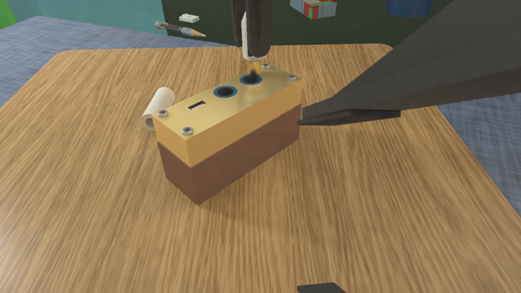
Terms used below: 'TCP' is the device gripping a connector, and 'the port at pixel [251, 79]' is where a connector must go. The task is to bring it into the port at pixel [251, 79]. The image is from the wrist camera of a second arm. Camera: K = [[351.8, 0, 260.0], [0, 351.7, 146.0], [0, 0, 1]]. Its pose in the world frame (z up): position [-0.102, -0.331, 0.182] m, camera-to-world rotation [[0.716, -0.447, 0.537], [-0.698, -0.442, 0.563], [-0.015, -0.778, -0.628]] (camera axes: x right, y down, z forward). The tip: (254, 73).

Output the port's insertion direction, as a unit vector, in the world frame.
[0.00, 0.00, -1.00]

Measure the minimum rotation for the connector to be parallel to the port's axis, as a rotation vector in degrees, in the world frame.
[-1, 0, 0]

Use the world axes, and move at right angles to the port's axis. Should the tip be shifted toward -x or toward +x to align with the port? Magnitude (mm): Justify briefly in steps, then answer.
Move to the right ≈ -2.9 mm, along [0.74, -0.68, 0.00]
Move away from the viewer ≈ -9.7 mm, along [0.68, 0.74, 0.00]
x: -2.9 × 0.74 + -9.7 × 0.68 = -8.7 mm
So: 8.7 mm -x

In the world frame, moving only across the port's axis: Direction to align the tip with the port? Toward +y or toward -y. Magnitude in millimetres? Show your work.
Move to the right ≈ -2.9 mm, along [0.74, -0.68, 0.00]
Move away from the viewer ≈ -9.7 mm, along [0.68, 0.74, 0.00]
y: -2.9 × -0.68 + -9.7 × 0.74 = -5.2 mm
So: 5.2 mm -y

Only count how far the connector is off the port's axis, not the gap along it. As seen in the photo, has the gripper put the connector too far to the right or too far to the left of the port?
It has put it too far to the right.

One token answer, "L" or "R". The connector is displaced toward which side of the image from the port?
R

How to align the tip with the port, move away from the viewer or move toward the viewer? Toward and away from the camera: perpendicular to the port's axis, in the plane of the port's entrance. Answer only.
toward

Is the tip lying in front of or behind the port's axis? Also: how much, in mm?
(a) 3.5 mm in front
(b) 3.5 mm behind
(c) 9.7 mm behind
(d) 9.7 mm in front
c

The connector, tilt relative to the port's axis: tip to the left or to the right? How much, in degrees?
0°

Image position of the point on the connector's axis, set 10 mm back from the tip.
(254, 60)

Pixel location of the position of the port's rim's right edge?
(259, 79)

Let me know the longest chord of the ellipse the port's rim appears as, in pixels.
16

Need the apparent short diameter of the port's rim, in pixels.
8

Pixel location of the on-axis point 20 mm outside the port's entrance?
(250, 54)

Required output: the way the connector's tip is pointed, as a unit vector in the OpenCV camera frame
[0.01, 0.77, 0.64]

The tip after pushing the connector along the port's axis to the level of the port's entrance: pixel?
(254, 73)

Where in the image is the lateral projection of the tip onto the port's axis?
(251, 79)

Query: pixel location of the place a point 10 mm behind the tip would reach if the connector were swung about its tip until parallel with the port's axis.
(254, 60)
